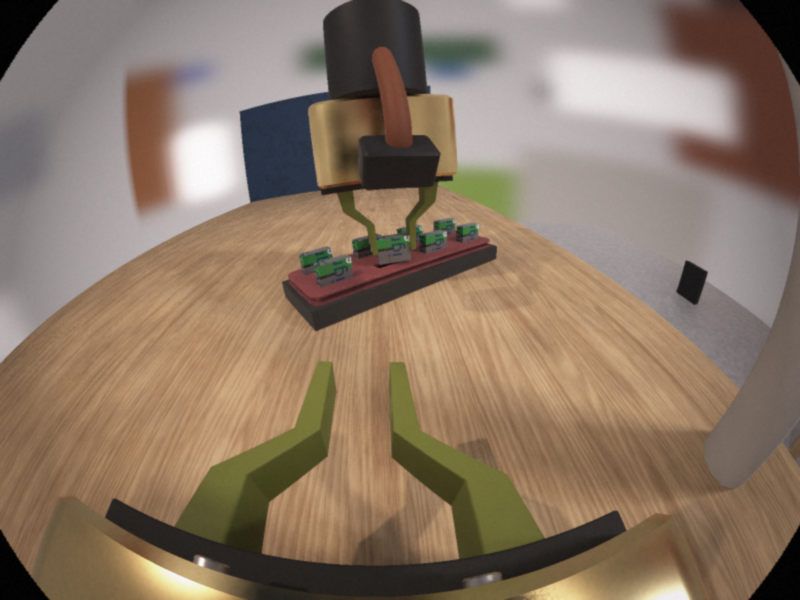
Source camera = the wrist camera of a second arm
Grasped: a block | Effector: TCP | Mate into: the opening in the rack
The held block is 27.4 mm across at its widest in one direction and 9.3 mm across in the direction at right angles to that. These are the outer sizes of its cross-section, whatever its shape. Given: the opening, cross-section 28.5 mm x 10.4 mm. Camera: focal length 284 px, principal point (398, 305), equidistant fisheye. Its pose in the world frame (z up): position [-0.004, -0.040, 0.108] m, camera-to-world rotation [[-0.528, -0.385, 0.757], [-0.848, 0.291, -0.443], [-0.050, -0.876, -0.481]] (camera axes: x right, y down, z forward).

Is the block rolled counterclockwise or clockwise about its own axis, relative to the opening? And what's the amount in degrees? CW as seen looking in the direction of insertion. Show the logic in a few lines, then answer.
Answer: Across its lower end, its midline runs from (378, 263) to (409, 258)
Matched to the opening, that would run from (381, 265) to (406, 256)
So it's rolled about 26° clockwise
Answer: clockwise, 26 deg
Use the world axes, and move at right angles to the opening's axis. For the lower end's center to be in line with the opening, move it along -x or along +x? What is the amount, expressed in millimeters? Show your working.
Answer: Move right ≈ -4.1 mm, along [-0.49, -0.87, 0.00]
Move farther from the camera ≈ 0.7 mm, along [0.87, -0.49, 0.00]
x: -4.1 × -0.49 + 0.7 × 0.87 = 2.6 mm
Answer: +x, 2.6 mm
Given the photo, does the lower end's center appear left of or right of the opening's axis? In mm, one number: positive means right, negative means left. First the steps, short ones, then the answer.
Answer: Lower end at (394, 260), opening at (389, 262)
Gap along the axis ≈ 1.7 mm
Pushed straight in, it lands at (394, 262)
Its miss has a component of 4.8 px right
Scale that way ≈ 1.16 px/mm
Offset = 4.8 / 1.16 = 4.1 mm
Answer: 4.1
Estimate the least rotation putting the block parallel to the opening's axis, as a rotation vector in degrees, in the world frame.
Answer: [2, 0, 0]
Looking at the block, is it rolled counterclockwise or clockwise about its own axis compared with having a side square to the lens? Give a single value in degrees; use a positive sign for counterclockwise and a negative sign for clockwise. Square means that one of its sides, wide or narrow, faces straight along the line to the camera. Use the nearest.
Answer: 9
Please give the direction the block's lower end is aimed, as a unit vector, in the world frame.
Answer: [0.00, -0.04, -1.00]
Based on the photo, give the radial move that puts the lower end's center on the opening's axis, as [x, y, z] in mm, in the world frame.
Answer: [2.6, 3.2, 0.0]
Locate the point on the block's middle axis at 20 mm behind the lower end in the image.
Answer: (392, 238)
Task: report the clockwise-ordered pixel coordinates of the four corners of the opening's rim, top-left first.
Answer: (372, 265), (398, 257), (406, 260), (379, 268)
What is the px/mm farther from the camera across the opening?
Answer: 0.4
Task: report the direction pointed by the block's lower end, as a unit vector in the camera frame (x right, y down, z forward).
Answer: [0.08, 0.86, 0.50]
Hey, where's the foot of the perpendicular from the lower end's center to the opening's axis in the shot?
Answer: (389, 260)
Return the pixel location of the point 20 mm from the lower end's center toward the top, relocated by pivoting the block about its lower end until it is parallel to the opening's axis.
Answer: (392, 238)
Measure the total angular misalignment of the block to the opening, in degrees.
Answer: 2 deg
